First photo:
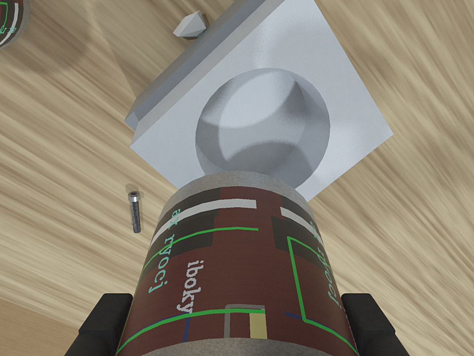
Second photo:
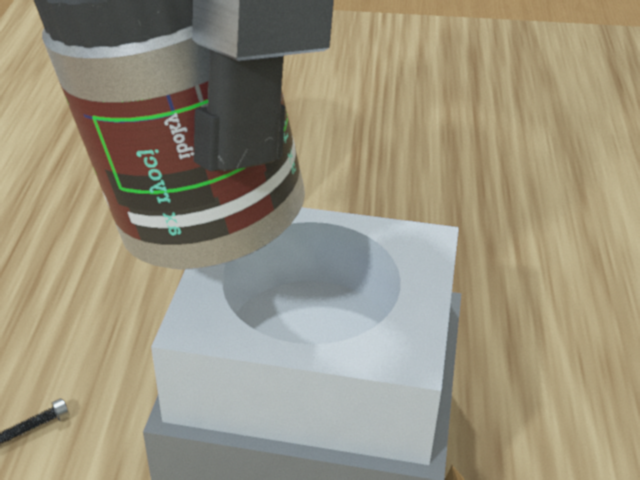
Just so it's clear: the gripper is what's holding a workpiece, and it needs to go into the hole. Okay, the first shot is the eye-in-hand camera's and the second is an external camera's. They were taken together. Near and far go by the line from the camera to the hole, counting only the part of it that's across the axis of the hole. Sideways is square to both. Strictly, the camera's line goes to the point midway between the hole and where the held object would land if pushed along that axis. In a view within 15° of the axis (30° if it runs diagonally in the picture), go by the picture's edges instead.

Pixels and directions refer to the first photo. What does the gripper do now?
Swing the workpiece's back end 12 degrees right and 2 degrees to the near side, pivoting on its leading end. Shift the workpiece 27.5 mm right and 17.5 mm to the near side. Then guide it straight in.
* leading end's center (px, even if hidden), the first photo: (236, 234)
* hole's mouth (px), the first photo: (264, 140)
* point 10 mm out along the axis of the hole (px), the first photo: (270, 148)
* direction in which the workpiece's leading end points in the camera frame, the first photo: [0.00, -0.55, 0.84]
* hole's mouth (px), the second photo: (311, 278)
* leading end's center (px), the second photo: (214, 212)
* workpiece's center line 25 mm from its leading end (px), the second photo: (194, 148)
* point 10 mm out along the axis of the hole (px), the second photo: (311, 257)
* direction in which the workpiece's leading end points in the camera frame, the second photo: [0.18, 0.78, 0.59]
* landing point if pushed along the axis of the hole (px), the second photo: (219, 282)
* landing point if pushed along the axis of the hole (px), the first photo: (225, 195)
